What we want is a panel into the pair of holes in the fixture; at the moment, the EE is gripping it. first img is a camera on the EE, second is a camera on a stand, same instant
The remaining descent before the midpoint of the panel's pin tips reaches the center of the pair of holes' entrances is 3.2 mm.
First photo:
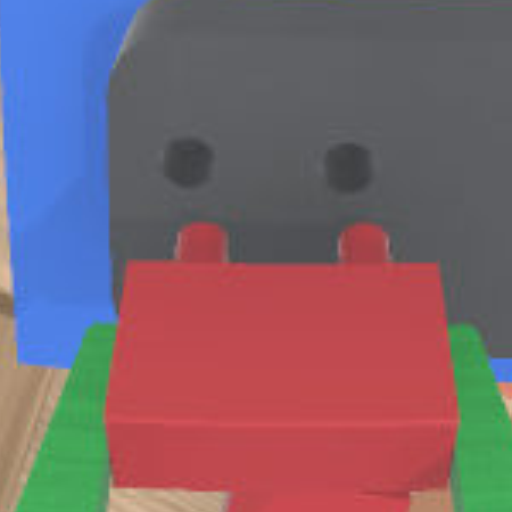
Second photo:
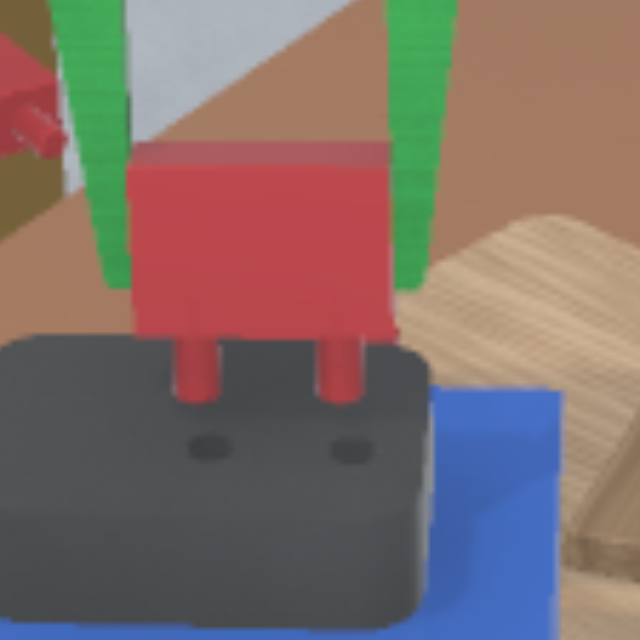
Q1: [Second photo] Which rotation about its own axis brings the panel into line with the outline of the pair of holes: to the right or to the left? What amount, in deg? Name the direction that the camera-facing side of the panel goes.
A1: left, 1°

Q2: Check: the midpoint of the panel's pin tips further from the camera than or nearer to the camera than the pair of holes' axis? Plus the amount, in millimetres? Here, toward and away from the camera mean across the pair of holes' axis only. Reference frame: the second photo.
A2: further, 10.0 mm

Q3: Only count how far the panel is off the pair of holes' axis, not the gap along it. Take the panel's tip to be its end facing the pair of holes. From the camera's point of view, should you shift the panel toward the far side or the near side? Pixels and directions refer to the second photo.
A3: The near side

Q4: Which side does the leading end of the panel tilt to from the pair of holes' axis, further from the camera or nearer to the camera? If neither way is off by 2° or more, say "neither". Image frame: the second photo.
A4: nearer

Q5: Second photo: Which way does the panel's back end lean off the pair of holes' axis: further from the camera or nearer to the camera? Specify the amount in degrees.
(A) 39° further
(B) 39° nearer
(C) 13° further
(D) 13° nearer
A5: C

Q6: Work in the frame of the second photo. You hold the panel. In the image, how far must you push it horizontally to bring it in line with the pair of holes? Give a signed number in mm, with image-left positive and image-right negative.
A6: -1.5 mm

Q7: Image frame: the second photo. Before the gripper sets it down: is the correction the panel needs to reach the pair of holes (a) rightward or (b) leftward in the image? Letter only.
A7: a

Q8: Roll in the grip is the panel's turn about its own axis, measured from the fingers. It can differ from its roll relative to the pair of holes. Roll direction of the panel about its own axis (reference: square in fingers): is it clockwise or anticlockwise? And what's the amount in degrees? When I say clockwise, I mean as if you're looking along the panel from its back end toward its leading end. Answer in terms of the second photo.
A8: 0°

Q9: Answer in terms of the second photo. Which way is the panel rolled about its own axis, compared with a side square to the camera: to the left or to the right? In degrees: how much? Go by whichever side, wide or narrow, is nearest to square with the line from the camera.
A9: left, 4°

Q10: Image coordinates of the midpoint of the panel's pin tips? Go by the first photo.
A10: (283, 239)

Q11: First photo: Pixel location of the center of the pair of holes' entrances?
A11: (267, 166)

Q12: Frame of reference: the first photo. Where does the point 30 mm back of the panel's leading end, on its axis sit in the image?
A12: (281, 401)

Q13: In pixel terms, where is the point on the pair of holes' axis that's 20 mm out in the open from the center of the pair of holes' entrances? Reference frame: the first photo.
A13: (262, 237)

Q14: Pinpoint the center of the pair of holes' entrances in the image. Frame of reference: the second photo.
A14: (281, 449)

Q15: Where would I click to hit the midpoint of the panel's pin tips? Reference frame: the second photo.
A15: (269, 397)

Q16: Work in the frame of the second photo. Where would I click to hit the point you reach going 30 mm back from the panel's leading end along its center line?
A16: (262, 212)

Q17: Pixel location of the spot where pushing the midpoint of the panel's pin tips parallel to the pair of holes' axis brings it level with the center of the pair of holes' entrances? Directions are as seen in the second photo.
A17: (270, 415)

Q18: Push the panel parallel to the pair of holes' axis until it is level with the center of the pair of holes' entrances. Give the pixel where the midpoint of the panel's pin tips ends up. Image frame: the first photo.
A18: (283, 227)

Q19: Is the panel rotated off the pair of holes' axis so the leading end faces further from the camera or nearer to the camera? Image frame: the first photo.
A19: nearer
